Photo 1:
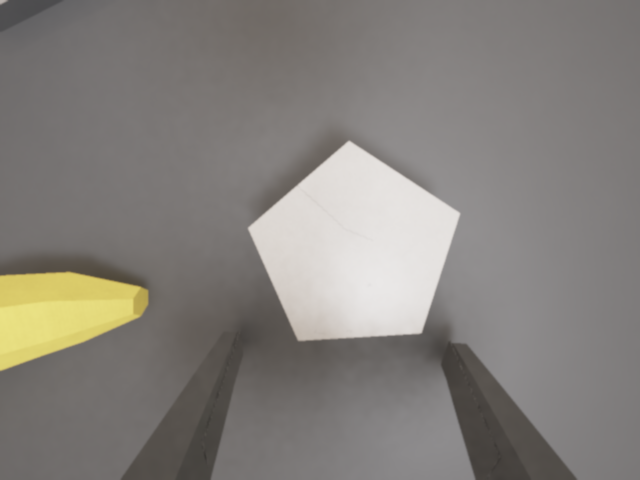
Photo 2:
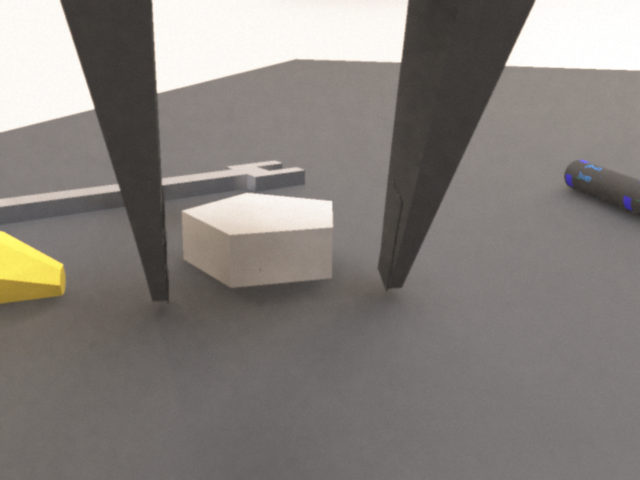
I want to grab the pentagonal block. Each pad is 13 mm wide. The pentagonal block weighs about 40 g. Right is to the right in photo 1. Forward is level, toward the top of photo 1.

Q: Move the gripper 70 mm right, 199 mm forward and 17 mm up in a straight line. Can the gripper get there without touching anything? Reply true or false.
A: false
